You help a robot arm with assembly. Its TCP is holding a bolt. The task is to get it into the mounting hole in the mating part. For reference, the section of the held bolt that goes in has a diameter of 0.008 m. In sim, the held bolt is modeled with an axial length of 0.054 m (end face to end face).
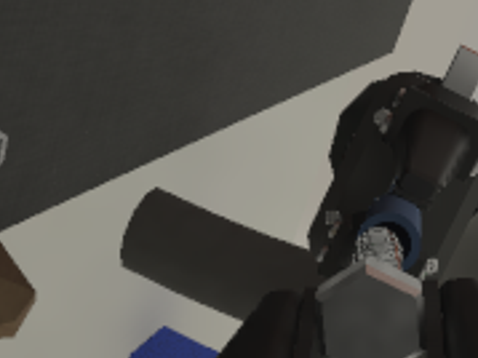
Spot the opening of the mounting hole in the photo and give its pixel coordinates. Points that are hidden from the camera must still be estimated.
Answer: (388, 243)
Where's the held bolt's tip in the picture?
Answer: (378, 248)
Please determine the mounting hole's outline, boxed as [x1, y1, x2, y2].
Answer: [365, 221, 411, 266]
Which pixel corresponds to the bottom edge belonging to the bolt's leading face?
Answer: (378, 270)
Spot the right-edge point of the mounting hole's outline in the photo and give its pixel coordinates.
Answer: (411, 243)
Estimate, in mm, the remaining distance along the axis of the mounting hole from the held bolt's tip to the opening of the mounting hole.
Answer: Can't tell exactly from nearly end-on: roughly 17 to 37 mm. A side view would help.
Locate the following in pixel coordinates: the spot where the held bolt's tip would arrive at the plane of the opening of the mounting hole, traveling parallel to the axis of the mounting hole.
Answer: (384, 227)
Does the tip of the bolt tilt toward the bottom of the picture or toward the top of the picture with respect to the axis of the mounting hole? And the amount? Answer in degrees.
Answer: 0 deg
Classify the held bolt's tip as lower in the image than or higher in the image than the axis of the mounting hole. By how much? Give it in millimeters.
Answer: 3.4 mm higher
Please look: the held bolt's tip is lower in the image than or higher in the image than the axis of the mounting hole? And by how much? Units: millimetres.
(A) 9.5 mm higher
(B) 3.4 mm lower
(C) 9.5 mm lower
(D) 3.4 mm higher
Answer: D
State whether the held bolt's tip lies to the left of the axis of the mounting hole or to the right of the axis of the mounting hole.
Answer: left
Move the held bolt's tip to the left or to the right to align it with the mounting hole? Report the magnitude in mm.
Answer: 0.8 mm right
